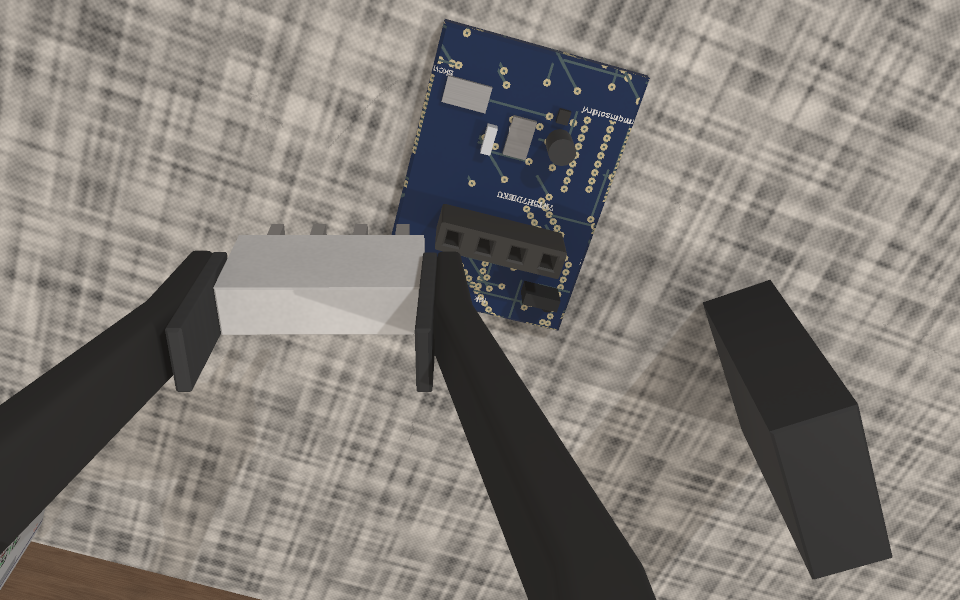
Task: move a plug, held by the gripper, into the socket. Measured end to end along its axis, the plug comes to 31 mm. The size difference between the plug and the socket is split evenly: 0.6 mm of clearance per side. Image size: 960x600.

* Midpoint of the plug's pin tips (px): x=340, y=229
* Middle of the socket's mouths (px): x=501, y=251
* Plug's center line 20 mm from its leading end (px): x=327, y=280
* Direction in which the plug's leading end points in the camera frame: [-0.02, -0.51, 0.86]
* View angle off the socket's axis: 24 degrees
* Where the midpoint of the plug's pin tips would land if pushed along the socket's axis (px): x=361, y=168
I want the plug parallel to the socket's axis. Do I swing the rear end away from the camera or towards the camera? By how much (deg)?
3 degrees towards
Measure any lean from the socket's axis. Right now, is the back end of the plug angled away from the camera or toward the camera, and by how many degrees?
Away from the camera, 3 degrees
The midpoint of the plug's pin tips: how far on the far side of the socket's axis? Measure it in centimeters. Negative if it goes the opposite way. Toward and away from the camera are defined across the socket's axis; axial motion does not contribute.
-1.72
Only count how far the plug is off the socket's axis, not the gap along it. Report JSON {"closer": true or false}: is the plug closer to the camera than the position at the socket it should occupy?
{"closer": true}
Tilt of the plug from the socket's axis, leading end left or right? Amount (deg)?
1 degree left
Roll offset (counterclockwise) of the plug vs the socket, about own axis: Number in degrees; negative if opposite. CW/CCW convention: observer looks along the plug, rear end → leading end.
15
